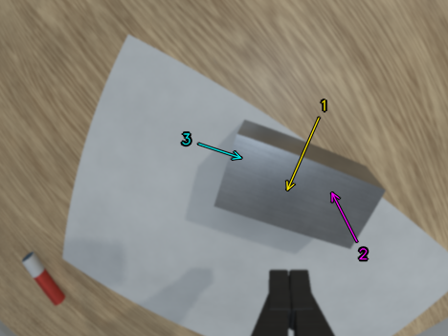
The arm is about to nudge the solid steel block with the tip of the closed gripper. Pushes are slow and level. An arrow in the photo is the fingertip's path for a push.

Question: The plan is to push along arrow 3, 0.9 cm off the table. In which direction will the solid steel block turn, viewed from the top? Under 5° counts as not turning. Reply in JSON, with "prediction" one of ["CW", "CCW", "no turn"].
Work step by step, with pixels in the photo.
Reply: The push goes from (198, 143) to (240, 157).
In the photo, it goes mostly right.
The center of mass is at (298, 183). Projected to the push's height, it's at (297, 177).
The push's line passes through the center of mass.
Pushing right, through the center of mass, slides it with almost no turn.
Answer: {"prediction": "no turn"}
